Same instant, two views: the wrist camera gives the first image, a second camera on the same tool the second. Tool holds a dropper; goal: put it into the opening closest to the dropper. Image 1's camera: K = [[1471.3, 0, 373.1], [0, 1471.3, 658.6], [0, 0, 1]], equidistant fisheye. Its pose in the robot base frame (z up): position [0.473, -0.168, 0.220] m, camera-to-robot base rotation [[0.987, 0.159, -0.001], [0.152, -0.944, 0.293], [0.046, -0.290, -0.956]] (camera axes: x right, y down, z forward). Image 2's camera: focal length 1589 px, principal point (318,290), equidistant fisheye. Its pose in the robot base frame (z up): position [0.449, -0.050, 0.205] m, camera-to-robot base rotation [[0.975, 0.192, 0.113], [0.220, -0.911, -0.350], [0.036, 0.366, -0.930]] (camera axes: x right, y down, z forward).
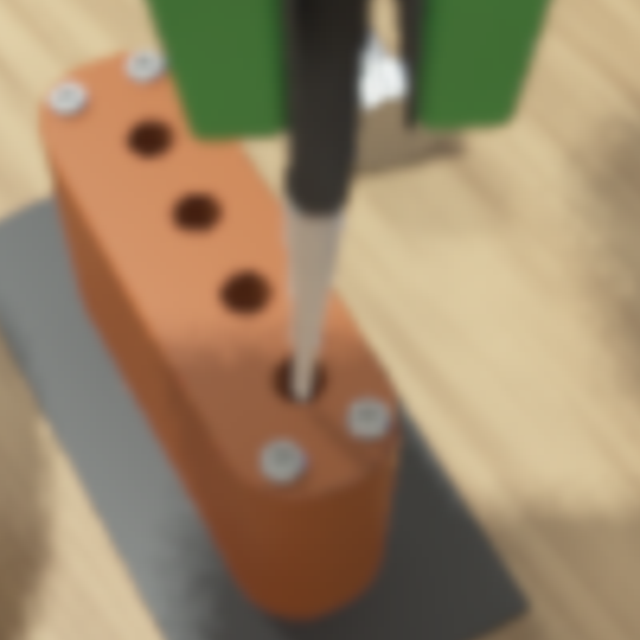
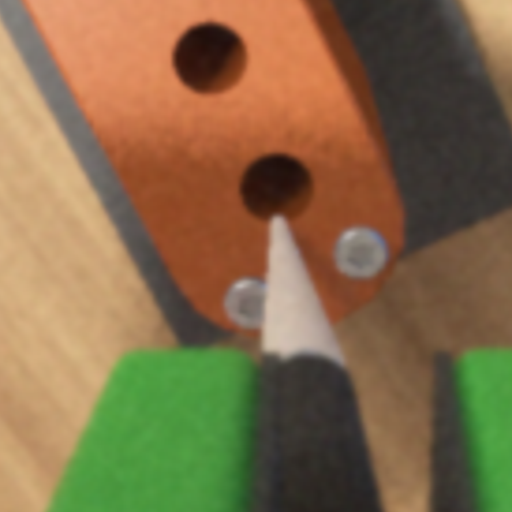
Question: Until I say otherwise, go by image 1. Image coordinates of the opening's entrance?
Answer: (299,379)

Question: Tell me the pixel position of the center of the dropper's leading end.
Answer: (301,394)

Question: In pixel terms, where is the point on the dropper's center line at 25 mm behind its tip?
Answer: (311,270)

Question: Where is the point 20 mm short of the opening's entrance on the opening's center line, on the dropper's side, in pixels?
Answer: (299,287)

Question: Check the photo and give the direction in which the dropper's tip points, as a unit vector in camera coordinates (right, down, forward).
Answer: [-0.08, 0.32, 0.94]

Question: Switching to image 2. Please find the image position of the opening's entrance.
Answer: (276,188)

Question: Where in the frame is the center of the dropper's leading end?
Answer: (278,223)

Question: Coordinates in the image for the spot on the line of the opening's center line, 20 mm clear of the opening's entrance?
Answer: (279,268)

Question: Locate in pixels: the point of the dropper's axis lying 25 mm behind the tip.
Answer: (295,325)

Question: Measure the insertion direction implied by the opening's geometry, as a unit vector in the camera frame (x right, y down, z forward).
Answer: [-0.04, -0.37, 0.93]

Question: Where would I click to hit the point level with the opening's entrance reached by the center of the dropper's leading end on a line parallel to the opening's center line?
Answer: (278,218)

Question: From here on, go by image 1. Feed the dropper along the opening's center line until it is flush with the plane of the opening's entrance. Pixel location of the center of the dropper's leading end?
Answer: (301,400)

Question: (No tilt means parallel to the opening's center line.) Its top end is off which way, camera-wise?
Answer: Away from the camera.

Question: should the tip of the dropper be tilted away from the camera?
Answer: yes

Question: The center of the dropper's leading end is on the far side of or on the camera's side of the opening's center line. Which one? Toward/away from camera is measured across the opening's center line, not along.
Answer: camera's side

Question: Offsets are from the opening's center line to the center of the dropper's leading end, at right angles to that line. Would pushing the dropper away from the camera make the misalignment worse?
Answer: No

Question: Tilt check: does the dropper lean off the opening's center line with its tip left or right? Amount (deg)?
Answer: 2° left

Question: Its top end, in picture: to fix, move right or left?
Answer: left

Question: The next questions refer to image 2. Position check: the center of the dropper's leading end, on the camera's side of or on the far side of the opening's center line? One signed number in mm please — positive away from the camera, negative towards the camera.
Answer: +2.8

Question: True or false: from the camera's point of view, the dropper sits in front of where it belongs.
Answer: False
